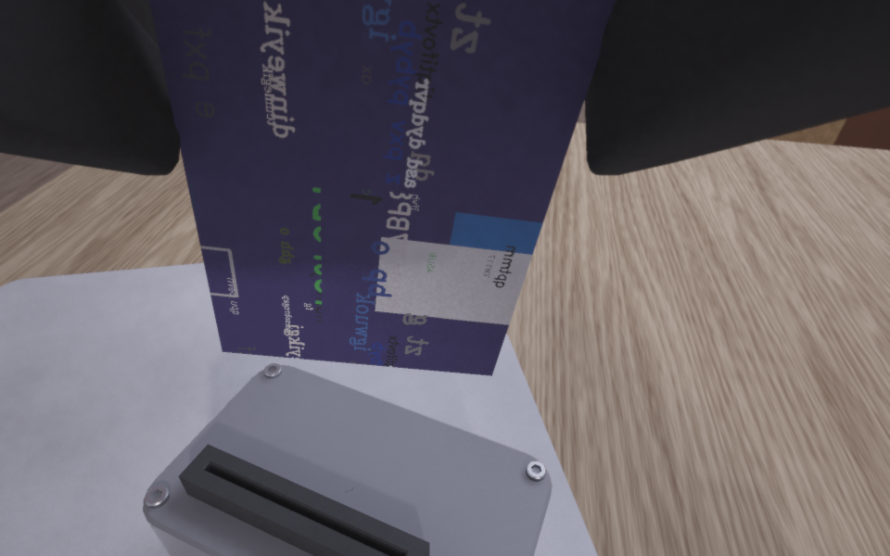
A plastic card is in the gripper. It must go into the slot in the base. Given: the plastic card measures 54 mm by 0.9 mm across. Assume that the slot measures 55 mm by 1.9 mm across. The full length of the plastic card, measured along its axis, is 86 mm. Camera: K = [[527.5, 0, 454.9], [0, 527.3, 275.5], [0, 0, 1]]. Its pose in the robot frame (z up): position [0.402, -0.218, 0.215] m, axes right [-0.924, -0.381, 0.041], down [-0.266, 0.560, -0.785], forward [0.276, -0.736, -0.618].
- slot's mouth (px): x=298, y=508
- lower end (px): x=361, y=363
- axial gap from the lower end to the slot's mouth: 40.3 mm
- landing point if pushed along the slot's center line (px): x=372, y=473
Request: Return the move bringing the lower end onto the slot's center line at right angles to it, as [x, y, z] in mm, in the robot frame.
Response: [11.3, 14.8, 0.0]
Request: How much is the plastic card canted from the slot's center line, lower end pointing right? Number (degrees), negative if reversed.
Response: -5
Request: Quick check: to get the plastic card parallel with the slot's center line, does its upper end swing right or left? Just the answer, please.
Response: left
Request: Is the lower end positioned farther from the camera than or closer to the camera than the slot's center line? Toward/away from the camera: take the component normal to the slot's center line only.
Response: farther
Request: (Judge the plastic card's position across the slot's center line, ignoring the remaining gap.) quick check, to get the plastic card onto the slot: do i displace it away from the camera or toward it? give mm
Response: toward the camera, 3.6 mm
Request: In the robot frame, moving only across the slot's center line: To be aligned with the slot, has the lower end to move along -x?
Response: no
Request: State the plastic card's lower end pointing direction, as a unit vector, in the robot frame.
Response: [0.13, -0.01, -0.99]
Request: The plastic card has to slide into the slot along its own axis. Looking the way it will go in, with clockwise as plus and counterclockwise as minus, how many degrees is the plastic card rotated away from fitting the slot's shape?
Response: -23°
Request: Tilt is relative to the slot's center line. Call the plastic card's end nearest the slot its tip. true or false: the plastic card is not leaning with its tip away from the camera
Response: false
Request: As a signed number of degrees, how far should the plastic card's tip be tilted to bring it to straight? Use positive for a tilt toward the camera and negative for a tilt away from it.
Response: +6°
